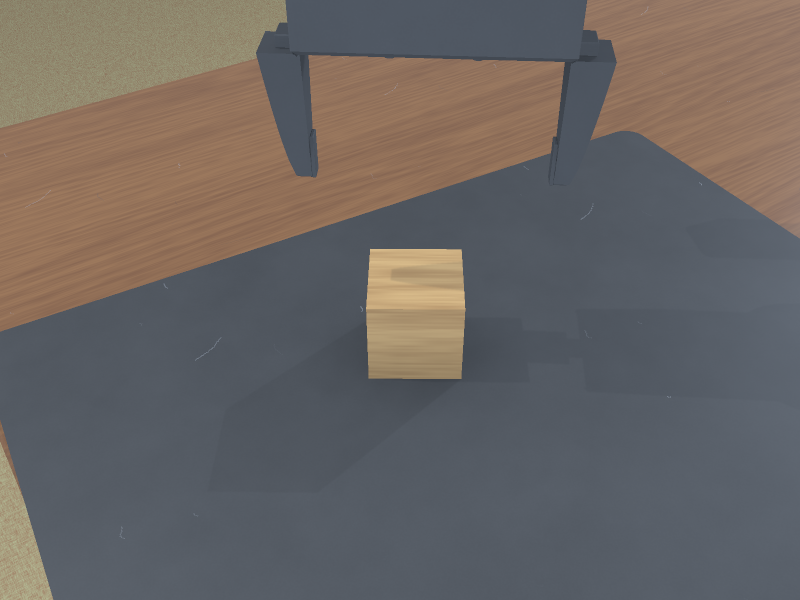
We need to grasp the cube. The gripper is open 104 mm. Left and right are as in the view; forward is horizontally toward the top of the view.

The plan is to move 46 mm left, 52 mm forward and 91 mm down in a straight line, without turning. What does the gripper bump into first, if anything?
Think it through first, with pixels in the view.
Path of the gripper's tip: (432, 177) to (344, 264)
Height above the table: 105 mm to 14 mm
Nothing is in the way.
Answer: Nothing
